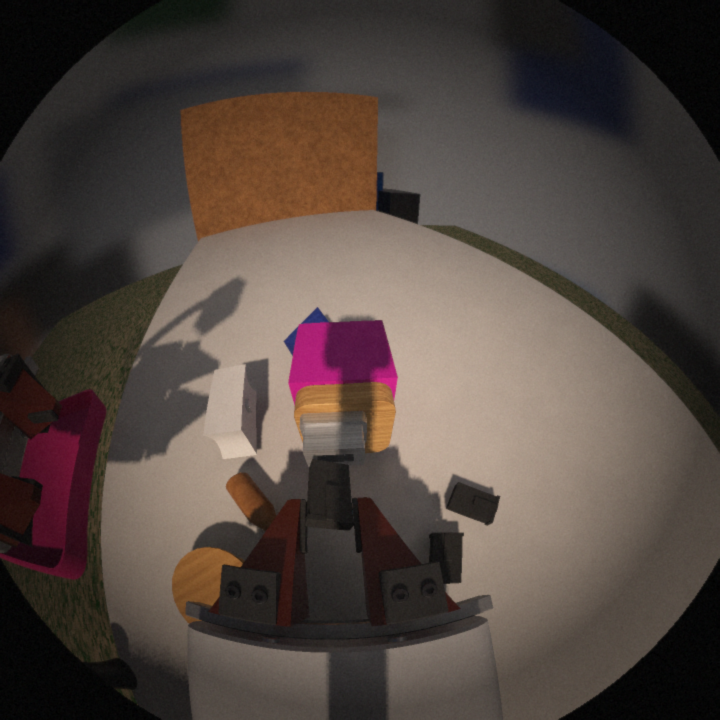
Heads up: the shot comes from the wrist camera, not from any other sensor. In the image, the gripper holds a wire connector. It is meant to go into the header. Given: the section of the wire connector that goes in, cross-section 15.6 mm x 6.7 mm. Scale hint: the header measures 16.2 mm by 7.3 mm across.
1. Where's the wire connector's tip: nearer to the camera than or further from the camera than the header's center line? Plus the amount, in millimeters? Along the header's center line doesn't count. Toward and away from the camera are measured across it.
1 mm nearer
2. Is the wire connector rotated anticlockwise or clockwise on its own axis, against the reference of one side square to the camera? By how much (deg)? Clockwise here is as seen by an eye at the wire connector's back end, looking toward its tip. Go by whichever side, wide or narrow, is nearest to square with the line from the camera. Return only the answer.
15 deg clockwise
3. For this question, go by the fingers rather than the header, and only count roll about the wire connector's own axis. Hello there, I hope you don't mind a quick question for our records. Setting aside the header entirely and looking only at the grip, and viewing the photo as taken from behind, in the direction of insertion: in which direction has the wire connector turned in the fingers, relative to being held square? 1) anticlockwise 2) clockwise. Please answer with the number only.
2
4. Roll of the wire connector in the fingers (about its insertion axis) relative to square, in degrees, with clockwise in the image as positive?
19°
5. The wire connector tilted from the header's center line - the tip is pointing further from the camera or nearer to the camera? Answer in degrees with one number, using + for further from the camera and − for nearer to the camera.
12
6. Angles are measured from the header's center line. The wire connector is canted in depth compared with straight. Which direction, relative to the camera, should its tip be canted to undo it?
Toward the camera
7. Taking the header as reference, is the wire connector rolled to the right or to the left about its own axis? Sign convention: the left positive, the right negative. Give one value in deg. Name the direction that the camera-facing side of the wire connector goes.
-20
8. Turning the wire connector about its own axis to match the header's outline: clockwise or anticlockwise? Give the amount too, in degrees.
20 deg anticlockwise
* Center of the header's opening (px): (335, 458)
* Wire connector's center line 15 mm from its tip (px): (329, 496)
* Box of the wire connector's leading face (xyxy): [309, 458, 348, 473]
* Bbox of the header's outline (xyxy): [315, 453, 353, 462]
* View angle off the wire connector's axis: 53 deg
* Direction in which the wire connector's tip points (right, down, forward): [-0.09, -0.49, 0.87]
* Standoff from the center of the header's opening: 4 mm
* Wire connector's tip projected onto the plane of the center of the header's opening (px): (328, 457)
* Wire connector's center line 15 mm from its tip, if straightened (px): (329, 499)
